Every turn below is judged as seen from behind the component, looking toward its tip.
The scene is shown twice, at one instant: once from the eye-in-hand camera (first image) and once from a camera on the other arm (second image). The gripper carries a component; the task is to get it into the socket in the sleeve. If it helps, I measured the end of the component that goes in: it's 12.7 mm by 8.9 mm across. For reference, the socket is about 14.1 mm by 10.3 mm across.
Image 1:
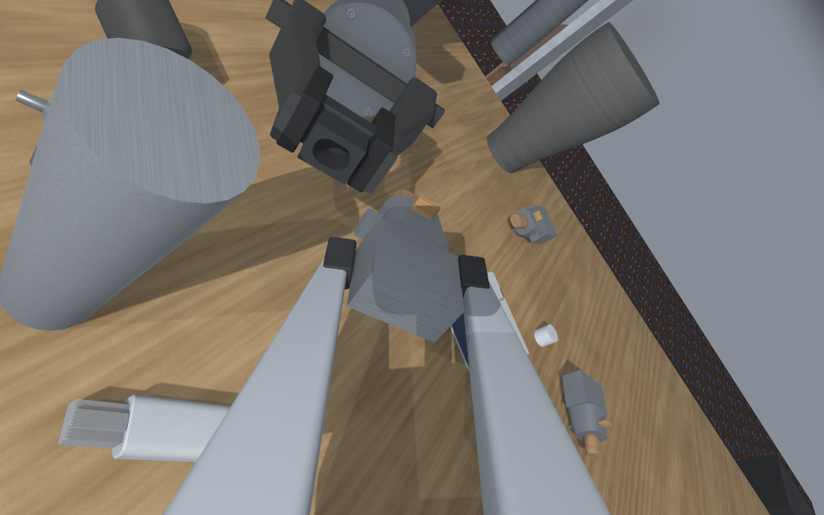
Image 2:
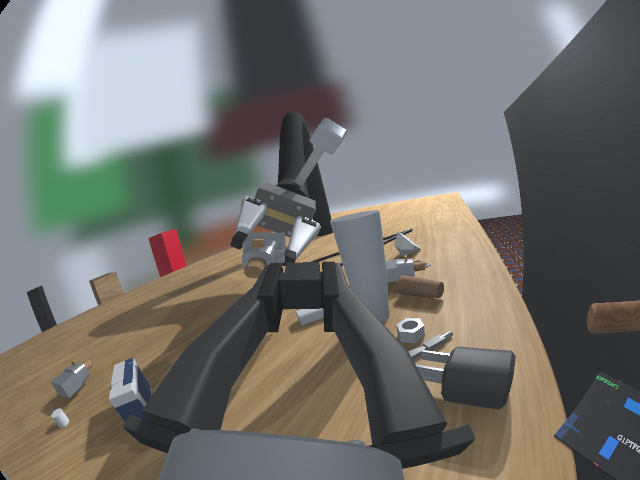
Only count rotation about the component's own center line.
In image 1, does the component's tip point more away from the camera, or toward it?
away

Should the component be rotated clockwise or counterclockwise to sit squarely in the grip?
counterclockwise
